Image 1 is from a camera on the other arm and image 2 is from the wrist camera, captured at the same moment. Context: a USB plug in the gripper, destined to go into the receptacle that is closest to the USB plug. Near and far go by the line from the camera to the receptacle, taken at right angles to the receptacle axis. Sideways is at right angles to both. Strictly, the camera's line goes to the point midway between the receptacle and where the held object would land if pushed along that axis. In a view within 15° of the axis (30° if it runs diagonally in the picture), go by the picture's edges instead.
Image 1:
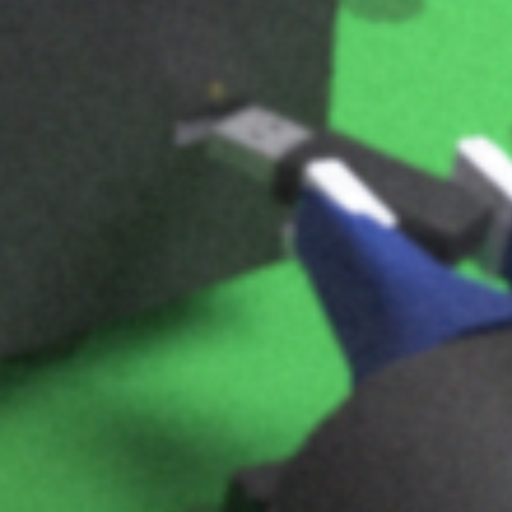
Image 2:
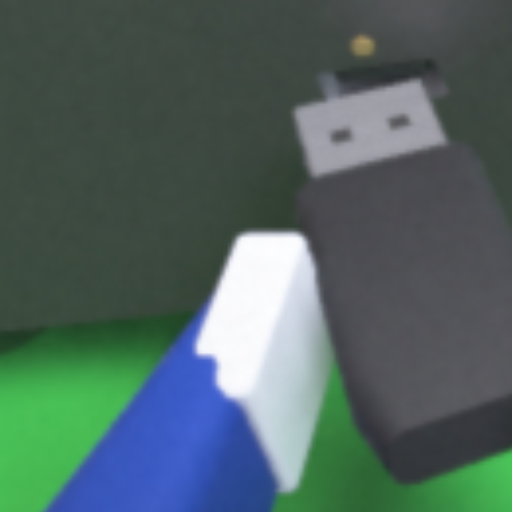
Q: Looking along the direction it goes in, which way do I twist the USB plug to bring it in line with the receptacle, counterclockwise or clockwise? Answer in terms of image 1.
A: Twist it 14° counterclockwise.
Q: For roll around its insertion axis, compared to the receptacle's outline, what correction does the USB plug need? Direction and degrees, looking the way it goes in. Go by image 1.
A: Counterclockwise 14°
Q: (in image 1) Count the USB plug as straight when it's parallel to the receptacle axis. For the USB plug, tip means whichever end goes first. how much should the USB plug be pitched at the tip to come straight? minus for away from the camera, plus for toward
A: -18°
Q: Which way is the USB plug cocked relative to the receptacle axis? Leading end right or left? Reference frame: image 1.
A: Left
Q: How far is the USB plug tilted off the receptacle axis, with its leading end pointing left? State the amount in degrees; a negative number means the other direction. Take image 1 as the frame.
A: 19
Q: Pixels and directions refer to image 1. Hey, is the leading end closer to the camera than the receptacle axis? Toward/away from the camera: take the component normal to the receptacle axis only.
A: Yes
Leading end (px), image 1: x=229, y=130
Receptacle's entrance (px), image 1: x=214, y=120
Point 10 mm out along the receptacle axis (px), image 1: x=248, y=155
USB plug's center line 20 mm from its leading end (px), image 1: x=347, y=183
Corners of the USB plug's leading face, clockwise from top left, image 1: x=210, y=127, x=253, y=106, x=247, y=133, x=204, y=155
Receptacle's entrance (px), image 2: x=382, y=84
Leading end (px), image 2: x=360, y=110
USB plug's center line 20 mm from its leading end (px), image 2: x=411, y=250
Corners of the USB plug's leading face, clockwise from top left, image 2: x=292, y=107, x=419, y=77, x=424, y=113, x=299, y=143
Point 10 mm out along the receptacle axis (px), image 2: x=359, y=156
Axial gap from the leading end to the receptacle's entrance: 5.2 mm
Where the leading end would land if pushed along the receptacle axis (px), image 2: x=372, y=74
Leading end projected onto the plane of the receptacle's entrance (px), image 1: x=211, y=112
